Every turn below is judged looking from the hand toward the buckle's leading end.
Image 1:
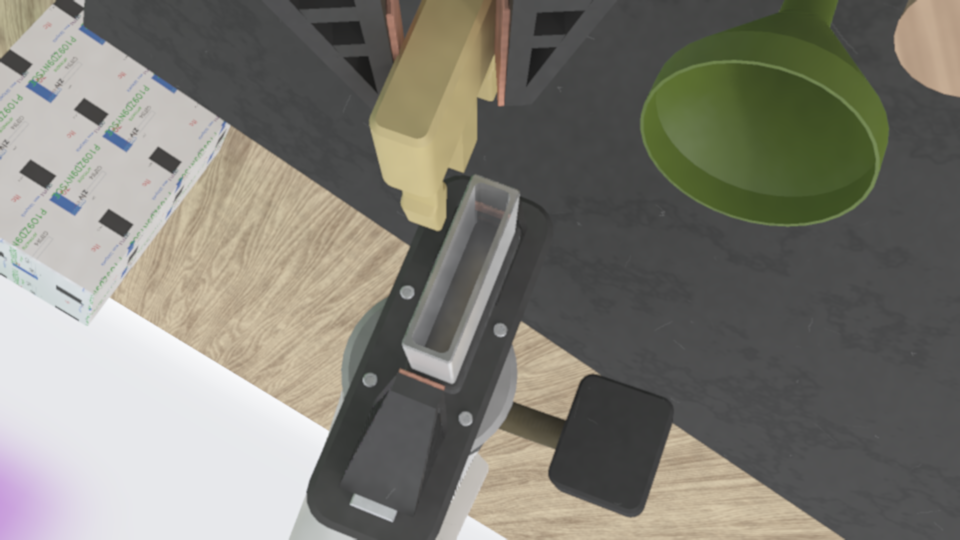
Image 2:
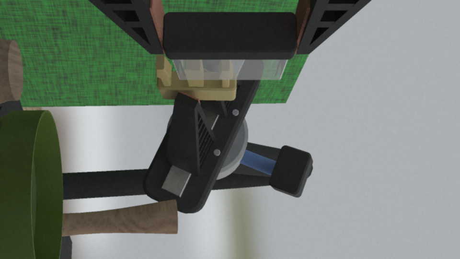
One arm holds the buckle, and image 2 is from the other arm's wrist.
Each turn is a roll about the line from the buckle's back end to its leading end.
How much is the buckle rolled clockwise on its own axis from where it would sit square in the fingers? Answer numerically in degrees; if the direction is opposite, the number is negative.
24
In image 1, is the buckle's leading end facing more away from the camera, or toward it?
away
